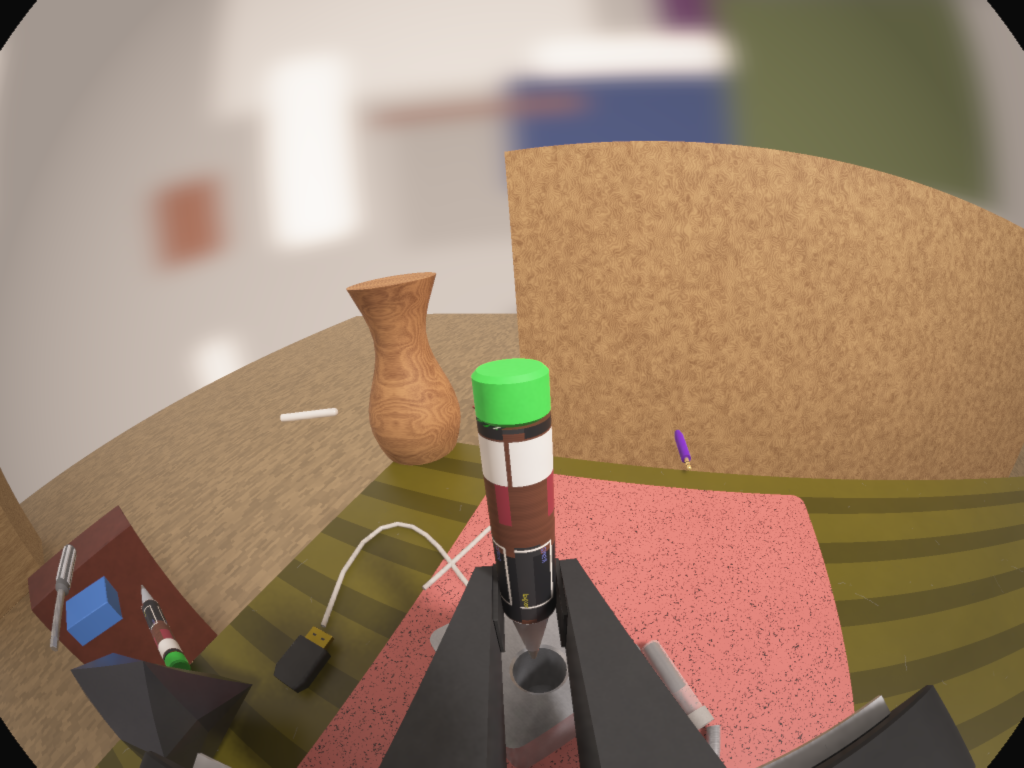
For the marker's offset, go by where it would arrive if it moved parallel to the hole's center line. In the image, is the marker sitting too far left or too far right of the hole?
Left
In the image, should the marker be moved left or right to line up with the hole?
Right
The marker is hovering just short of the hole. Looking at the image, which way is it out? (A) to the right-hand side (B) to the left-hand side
B
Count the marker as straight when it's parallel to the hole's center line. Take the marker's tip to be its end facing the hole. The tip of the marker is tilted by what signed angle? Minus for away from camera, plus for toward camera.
+6°
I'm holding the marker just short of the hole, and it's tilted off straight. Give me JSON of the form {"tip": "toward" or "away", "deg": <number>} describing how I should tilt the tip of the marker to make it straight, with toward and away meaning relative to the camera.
{"tip": "away", "deg": 6}
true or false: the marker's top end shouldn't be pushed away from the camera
true
